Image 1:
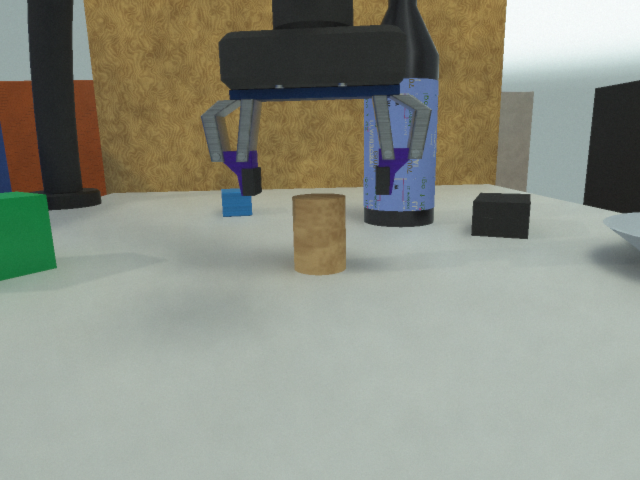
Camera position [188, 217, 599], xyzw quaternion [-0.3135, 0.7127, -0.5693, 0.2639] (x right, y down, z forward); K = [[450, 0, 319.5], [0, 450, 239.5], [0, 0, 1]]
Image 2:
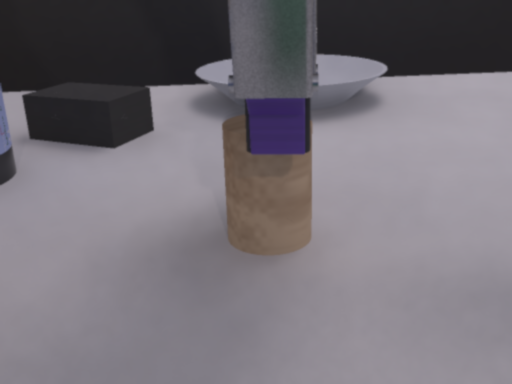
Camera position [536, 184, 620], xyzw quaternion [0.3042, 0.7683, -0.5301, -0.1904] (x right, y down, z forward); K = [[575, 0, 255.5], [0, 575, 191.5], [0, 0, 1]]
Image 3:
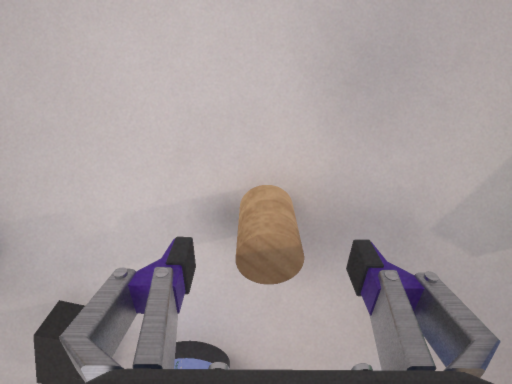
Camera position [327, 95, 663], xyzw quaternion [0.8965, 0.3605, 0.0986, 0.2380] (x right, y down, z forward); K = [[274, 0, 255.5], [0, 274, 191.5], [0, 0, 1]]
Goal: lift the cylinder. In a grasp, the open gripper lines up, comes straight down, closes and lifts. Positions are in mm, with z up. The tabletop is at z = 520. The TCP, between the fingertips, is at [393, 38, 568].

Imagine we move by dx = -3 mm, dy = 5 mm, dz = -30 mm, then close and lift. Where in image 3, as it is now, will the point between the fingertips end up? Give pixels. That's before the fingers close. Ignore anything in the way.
[271, 208]

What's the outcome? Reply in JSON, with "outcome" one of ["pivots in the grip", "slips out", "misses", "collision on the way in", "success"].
{"outcome": "success"}

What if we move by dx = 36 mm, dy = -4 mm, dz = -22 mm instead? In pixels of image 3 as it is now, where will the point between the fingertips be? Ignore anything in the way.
[308, 263]

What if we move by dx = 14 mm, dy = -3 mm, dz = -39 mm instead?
[281, 222]

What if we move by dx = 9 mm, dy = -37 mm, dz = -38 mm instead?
[237, 251]

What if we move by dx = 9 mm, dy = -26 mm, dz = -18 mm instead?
[247, 264]
